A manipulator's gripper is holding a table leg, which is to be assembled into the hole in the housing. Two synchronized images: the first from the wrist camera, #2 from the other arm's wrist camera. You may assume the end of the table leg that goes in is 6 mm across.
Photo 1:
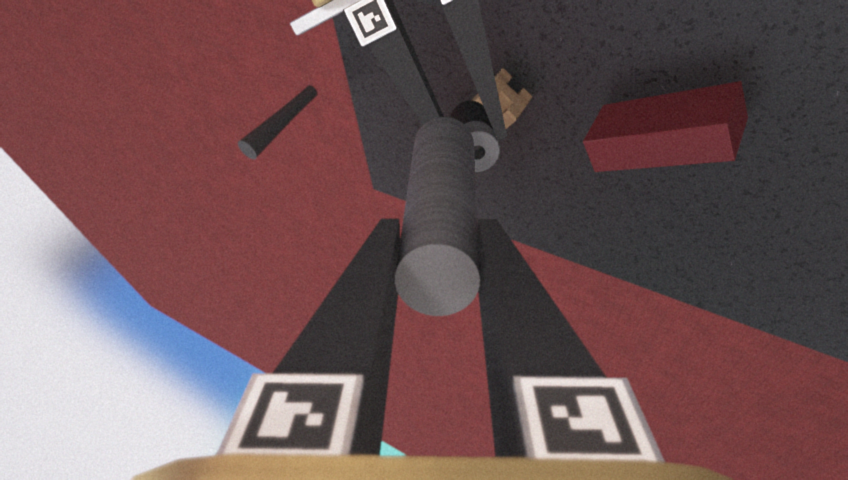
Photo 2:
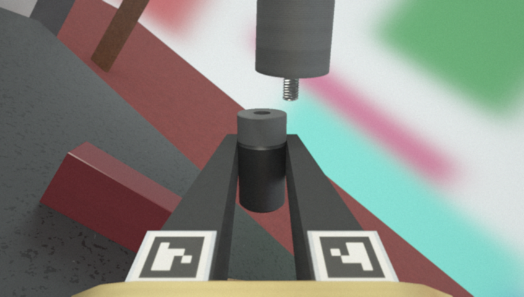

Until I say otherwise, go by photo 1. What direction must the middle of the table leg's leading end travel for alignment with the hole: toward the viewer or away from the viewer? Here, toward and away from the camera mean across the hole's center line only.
away
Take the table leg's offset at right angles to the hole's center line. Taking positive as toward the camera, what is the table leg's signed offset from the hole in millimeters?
+13.9 mm
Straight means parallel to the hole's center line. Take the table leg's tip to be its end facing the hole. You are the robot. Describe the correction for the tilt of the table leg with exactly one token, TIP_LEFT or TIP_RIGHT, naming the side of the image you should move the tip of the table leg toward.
TIP_LEFT
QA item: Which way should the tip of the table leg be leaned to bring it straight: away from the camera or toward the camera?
The tip should be leaned 7° toward the camera.
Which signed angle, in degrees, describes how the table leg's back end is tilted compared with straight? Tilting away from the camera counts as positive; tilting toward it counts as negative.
-7°
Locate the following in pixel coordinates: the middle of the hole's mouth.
(477, 152)
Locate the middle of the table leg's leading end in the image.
(444, 139)
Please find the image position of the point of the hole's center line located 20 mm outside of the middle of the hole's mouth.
(482, 172)
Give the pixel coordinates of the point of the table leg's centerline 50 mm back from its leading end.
(442, 181)
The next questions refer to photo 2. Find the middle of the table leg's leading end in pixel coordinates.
(290, 98)
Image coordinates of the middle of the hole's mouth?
(261, 112)
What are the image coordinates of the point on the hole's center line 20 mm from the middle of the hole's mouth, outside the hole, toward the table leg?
(261, 63)
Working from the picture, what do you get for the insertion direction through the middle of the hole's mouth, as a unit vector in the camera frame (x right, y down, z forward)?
[0.00, 0.95, 0.31]
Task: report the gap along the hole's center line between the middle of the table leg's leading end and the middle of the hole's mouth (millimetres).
8.6 mm
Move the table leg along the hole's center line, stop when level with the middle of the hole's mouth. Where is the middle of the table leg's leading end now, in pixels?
(289, 122)
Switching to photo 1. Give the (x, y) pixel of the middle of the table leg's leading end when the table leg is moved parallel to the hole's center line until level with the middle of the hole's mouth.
(443, 131)
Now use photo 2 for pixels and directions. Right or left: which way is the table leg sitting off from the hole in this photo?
right
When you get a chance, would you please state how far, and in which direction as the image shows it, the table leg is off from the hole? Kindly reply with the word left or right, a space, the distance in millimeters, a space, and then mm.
right 10.8 mm
